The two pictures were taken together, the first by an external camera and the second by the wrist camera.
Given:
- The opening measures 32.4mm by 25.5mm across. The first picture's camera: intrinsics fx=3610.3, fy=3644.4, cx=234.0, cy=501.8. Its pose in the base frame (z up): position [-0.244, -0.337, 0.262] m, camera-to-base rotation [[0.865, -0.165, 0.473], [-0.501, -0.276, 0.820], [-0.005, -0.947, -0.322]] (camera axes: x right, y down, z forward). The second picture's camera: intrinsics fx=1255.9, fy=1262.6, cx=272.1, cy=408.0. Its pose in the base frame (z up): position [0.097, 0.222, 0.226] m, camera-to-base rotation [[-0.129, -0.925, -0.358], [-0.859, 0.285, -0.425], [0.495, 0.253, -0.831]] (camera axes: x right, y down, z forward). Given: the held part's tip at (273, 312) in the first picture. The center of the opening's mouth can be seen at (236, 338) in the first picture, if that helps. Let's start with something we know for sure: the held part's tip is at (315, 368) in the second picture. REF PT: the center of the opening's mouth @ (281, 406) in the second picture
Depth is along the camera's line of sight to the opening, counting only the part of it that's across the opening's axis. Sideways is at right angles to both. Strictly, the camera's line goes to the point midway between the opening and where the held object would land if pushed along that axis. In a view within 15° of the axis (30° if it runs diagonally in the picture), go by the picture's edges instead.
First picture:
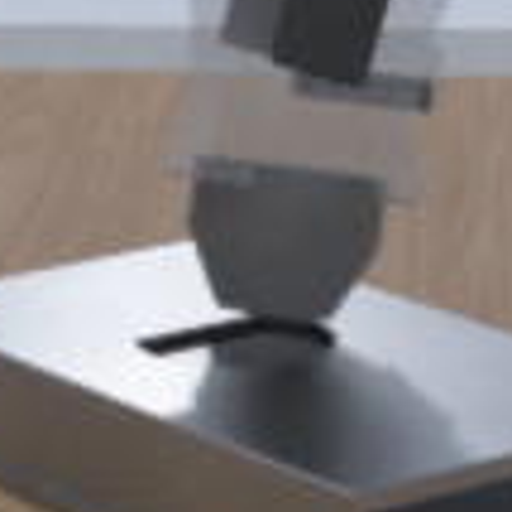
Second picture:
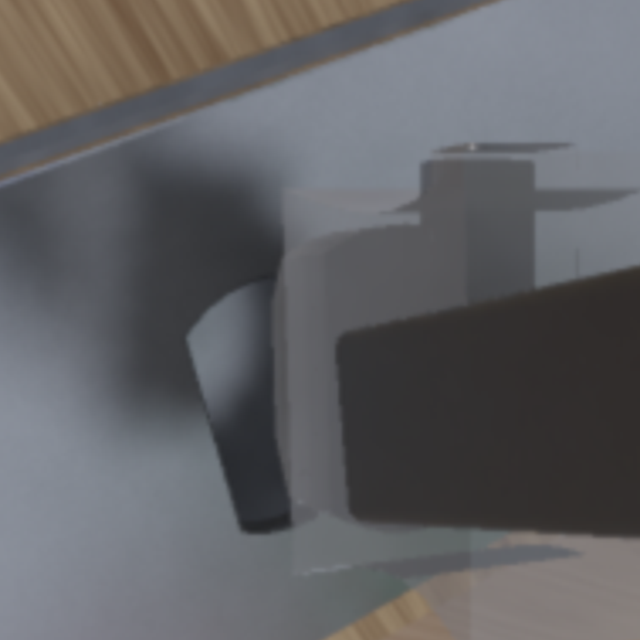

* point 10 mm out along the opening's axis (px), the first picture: (236, 279)
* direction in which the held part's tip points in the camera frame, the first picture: [-0.13, 0.98, 0.14]
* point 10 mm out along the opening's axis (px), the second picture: (323, 427)
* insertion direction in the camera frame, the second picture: [-0.49, -0.25, 0.83]
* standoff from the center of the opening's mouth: 4.4 mm
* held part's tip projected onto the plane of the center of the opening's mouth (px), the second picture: (297, 360)
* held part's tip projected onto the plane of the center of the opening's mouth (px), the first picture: (273, 338)
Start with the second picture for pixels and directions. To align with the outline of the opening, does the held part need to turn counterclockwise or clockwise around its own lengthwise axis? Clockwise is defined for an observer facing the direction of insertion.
counterclockwise
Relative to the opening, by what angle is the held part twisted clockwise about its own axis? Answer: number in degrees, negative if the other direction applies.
19.1
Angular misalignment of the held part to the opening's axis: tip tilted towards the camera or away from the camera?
away
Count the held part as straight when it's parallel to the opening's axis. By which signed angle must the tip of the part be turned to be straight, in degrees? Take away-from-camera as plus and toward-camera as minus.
-11.8°
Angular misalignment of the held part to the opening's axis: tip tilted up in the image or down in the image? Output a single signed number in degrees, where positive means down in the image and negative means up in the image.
6.2
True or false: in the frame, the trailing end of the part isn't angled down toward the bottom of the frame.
True
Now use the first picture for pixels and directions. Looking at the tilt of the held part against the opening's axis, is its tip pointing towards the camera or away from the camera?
towards
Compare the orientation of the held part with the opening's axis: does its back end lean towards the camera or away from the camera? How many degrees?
away, 10.9°
